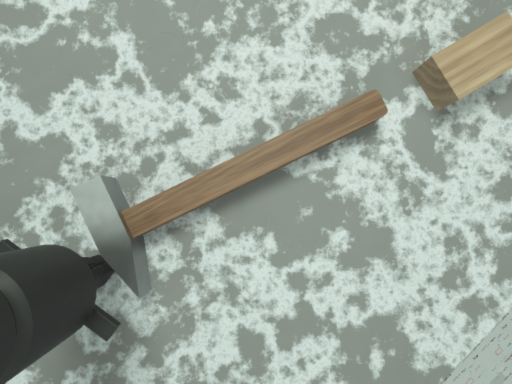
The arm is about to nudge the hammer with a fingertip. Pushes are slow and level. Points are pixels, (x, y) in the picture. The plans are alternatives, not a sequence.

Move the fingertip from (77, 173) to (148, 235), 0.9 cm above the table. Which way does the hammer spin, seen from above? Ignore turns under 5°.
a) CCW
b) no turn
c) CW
a

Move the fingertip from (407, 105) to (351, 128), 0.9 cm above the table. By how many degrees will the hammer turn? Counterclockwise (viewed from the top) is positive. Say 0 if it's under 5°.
0
